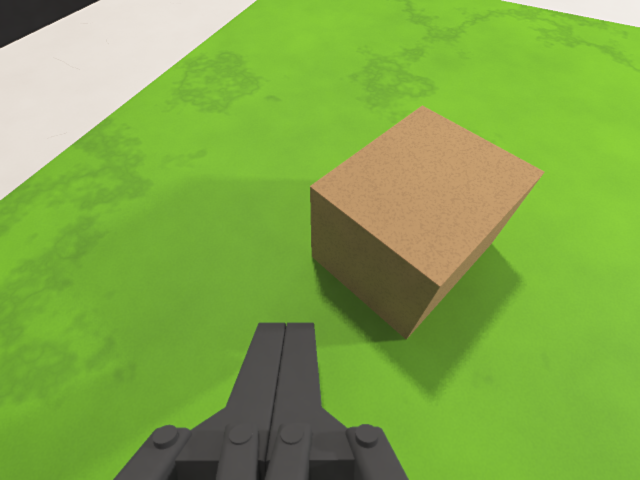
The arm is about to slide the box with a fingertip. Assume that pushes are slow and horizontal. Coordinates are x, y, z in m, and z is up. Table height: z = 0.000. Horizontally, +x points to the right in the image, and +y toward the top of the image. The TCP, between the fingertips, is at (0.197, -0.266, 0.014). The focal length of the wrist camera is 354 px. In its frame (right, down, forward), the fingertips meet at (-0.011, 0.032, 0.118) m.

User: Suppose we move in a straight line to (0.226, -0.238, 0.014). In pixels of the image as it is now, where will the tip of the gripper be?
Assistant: (366, 263)

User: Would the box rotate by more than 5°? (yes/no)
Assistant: no
